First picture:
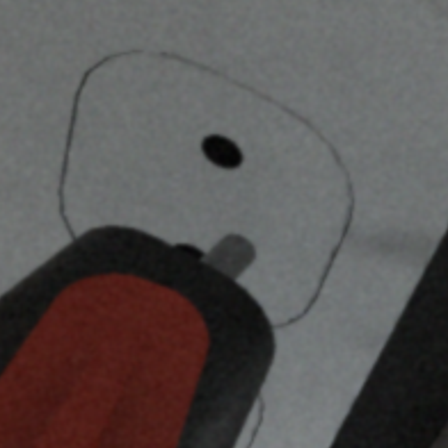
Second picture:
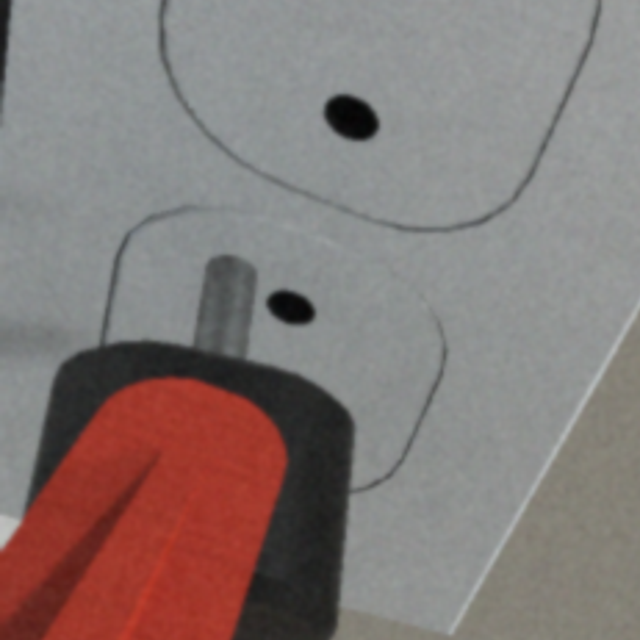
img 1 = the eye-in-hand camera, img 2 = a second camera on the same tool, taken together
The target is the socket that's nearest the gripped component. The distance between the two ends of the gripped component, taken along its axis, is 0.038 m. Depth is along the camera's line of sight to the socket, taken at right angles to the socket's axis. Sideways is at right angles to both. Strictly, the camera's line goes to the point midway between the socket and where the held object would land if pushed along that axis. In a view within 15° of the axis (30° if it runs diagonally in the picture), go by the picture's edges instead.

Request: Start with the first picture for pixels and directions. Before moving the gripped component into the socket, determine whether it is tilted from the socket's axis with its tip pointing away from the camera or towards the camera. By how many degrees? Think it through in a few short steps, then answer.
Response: Tip at (219, 302)
10 mm back along its center line: (179, 343)
If it were straight, that would be at (189, 355)
The difference has a component of 6.0 px towards the camera
At about 5.23 px/mm, that's 6.0 / 5.23 = 1.1 mm
Its rear end leans asin(1.1 / 10) = 6° that way, so its tip points away from the camera
Answer: 6° away
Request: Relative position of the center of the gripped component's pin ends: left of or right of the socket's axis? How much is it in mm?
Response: 6.8 mm right
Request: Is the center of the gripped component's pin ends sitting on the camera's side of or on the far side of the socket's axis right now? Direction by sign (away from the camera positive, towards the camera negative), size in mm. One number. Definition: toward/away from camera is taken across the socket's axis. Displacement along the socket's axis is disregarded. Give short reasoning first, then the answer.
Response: The first picture: tip at (219, 302), socket at (205, 207)
The second picture: tip at (217, 325), socket at (271, 368)
Let g be the gap along the axis, d the offset away from the first picture's camera, and s the offset to the right in the first picture
s ≈ 6.8 mm
In the first picture it looks 9.7 mm out along the axis: 0.7 g + 0.71 d - 0.02 s = 9.7
In the second picture it looks -2.2 mm out along the axis: 0.73 g - 0.68 d - 0.07 s = -2.2
Solving: g = 5.5 mm, d = 8.4 mm
Answer: 8.4
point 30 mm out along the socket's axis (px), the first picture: (100, 376)
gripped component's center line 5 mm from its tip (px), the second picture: (210, 366)
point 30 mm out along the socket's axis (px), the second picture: (194, 587)
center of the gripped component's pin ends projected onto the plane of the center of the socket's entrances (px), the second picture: (231, 289)
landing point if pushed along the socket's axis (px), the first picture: (234, 274)
